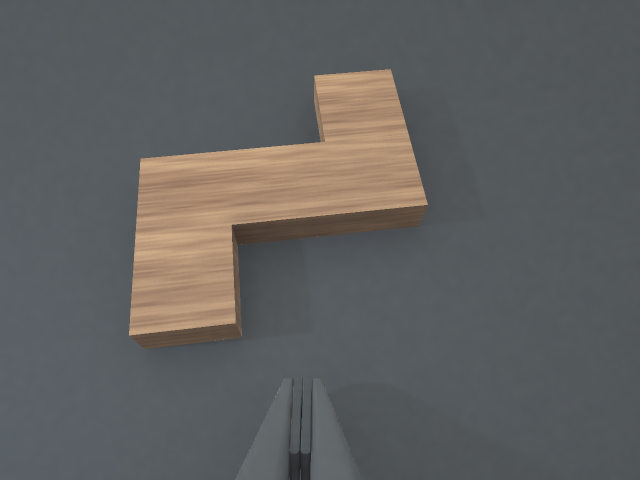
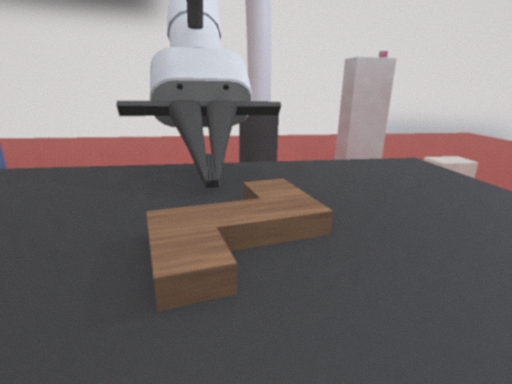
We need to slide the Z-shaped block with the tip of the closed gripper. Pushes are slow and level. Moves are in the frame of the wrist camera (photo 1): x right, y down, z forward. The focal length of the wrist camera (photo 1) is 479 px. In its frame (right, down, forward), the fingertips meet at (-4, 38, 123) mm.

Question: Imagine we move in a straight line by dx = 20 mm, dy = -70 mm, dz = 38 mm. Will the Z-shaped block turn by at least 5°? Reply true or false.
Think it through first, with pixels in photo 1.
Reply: The push goes from (303, 389) to (366, 145).
In photo 1, it goes mostly up.
The center of mass is at (281, 192).
The push's line passes right of the center of mass.
Pushing up, right of the center of mass, turns it counterclockwise.
Answer: true

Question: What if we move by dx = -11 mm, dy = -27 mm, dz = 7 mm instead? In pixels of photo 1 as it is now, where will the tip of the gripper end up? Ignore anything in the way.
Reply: (264, 281)

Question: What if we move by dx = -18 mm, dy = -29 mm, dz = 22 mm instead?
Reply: (246, 270)

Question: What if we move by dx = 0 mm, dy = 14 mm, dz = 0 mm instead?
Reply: (303, 445)
